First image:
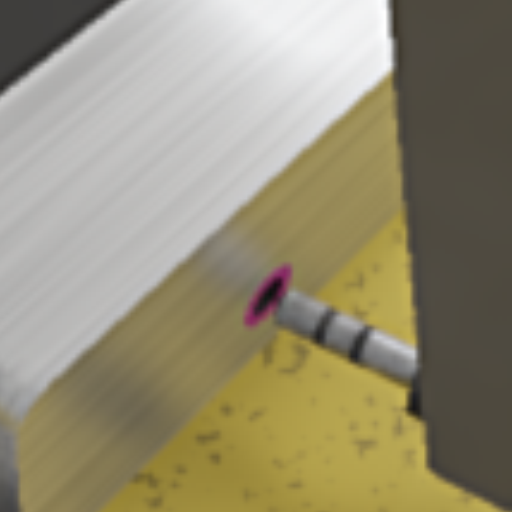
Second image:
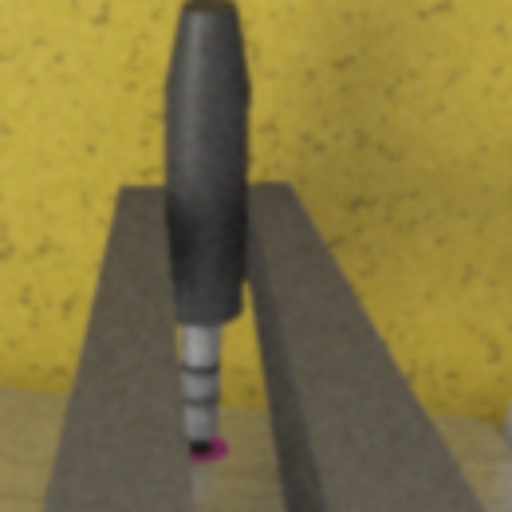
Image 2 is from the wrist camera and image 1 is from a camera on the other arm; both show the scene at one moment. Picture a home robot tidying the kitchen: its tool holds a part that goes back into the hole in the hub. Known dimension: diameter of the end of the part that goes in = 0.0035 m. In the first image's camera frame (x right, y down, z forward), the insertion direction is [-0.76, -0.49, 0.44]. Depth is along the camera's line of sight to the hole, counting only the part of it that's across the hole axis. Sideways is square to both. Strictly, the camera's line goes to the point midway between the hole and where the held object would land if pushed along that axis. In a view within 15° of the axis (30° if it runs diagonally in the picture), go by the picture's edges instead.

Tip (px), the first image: x=281, y=305
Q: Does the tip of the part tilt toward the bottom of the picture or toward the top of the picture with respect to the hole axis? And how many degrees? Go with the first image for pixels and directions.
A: 9° down
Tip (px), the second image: x=198, y=433
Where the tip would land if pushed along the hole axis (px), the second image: x=196, y=447
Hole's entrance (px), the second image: x=192, y=445
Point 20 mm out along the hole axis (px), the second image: x=225, y=254
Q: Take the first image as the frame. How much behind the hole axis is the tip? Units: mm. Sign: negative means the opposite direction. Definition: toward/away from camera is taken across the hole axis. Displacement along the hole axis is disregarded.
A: 0
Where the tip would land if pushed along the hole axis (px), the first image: x=266, y=295
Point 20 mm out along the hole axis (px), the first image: x=457, y=432
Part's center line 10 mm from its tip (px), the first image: x=383, y=355
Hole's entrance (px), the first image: x=268, y=295
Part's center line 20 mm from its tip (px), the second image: x=204, y=249
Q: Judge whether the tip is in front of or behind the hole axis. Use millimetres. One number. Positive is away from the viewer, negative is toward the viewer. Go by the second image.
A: 0
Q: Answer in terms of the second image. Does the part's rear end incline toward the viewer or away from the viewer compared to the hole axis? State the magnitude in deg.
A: 7° toward
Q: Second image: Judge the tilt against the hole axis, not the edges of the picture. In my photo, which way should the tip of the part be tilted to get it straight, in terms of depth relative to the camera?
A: Toward the camera
